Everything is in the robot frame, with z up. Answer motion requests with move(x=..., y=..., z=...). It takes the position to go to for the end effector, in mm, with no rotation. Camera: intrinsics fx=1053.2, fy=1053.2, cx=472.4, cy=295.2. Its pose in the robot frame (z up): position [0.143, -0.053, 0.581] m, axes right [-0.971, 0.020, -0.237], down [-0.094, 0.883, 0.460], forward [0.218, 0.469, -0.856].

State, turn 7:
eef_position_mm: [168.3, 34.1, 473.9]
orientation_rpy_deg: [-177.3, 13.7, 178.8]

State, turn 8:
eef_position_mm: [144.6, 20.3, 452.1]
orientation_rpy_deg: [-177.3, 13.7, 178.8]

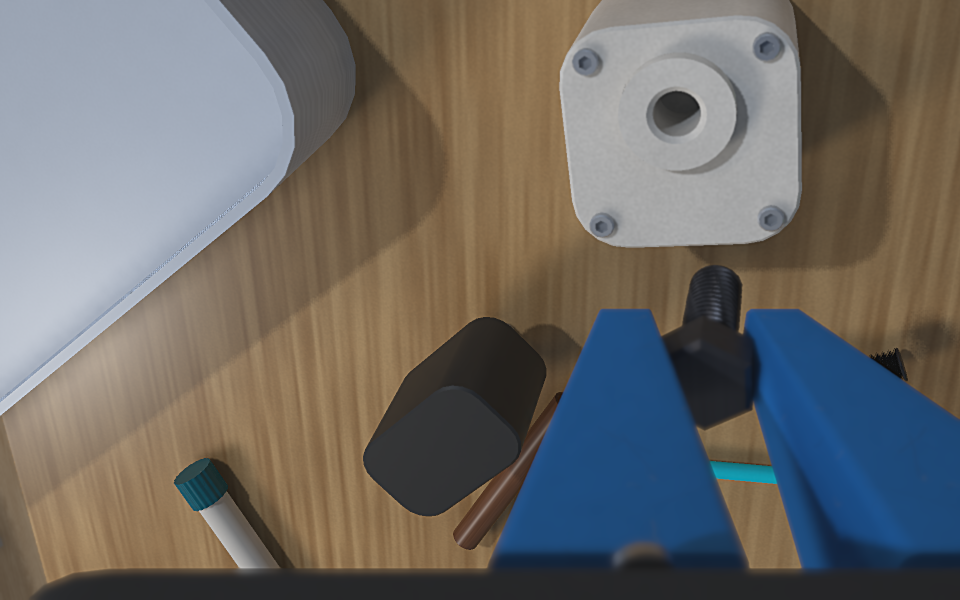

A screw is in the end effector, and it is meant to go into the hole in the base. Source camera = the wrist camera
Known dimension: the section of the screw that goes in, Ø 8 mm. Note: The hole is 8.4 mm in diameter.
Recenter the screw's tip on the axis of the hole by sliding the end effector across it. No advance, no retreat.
move(x=154.1, y=5.7, z=452.1)

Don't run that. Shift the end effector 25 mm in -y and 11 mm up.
move(x=144.6, y=-4.7, z=463.1)

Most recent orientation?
[-177.3, 13.7, 178.8]

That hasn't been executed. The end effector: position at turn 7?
[168.3, 34.1, 473.9]
